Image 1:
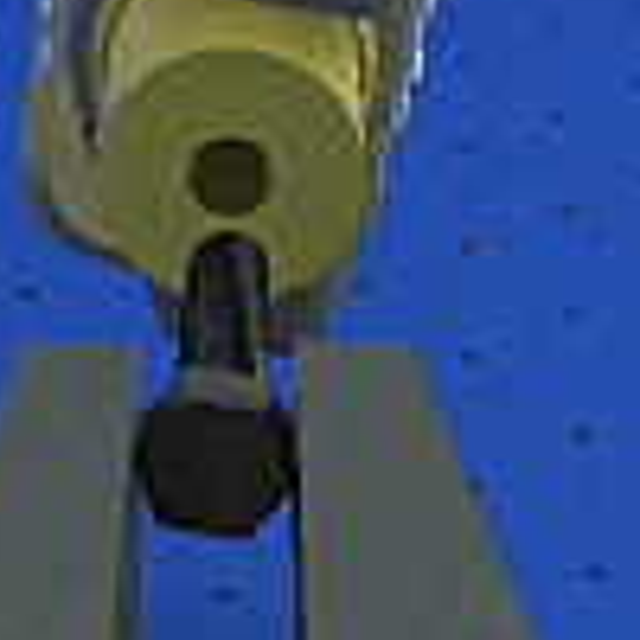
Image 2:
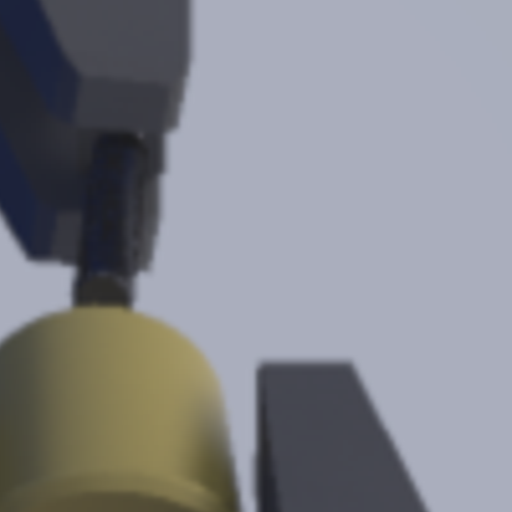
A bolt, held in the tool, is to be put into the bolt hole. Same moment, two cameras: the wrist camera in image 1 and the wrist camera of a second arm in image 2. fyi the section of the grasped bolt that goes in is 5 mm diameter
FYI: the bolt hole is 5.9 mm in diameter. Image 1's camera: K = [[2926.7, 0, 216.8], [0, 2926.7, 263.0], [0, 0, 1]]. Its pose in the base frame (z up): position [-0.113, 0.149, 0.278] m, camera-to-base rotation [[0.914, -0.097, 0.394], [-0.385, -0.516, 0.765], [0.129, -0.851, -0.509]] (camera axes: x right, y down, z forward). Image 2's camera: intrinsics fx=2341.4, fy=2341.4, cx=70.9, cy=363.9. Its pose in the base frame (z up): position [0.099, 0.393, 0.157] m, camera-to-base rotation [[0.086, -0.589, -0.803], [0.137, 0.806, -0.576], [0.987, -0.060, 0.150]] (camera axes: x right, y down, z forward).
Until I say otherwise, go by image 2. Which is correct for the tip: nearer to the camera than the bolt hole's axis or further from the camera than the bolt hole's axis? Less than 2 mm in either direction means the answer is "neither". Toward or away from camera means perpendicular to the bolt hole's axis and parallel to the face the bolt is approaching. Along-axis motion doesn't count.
neither
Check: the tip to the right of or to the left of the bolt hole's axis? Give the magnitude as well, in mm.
1 mm right
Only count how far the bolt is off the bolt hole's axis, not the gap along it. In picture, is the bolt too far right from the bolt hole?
Yes
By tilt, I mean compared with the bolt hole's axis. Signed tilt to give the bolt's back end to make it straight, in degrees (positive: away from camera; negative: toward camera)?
-2°
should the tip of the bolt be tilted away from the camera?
yes
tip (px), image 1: (227,265)
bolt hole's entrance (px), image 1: (229,176)
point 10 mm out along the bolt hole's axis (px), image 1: (228,233)
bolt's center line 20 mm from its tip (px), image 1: (220,375)
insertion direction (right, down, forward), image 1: [0.02, -0.39, 0.92]
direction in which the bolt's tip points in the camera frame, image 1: [0.02, -0.30, 0.95]
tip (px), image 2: (101,302)
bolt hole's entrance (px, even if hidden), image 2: (94,423)
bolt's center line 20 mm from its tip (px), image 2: (115,196)
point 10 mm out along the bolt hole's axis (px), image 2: (89,353)
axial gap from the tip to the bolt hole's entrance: 18 mm
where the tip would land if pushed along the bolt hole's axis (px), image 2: (111,424)
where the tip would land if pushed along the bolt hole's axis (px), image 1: (231,160)
